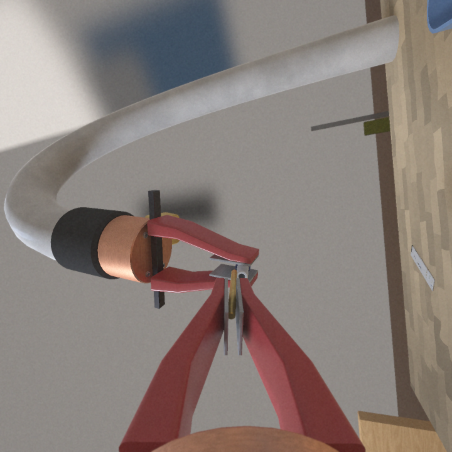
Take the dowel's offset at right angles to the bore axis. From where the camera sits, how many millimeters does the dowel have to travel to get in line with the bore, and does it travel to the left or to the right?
5.3 mm, to the right

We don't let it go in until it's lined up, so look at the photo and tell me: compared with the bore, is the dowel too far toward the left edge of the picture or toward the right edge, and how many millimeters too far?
Toward the left edge, 5.3 mm

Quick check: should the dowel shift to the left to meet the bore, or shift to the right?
It should shift to the right.

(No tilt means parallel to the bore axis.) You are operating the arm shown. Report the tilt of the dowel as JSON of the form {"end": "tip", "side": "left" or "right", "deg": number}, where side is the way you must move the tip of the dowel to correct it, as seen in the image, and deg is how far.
{"end": "tip", "side": "right", "deg": 3}

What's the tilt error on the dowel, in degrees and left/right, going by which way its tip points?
3° left

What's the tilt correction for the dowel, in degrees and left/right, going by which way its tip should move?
3° right

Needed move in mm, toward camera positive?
-3.8 mm
